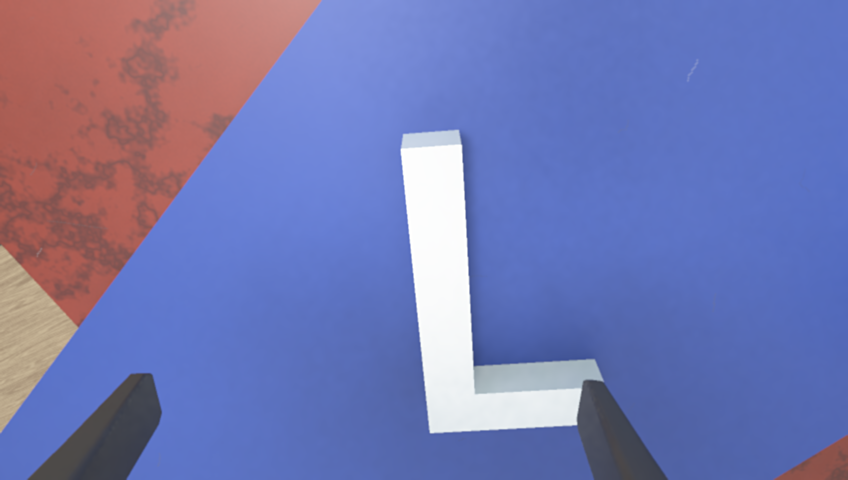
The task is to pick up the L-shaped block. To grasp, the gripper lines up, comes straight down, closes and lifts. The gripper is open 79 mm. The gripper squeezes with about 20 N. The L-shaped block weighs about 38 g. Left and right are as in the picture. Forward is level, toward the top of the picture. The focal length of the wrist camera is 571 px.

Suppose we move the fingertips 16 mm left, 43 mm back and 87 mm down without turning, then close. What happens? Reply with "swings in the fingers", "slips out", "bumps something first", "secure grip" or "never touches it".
bumps something first

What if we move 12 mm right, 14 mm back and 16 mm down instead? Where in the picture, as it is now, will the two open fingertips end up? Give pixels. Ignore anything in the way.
(253, 395) and (608, 401)

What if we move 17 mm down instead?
(190, 339) and (559, 345)
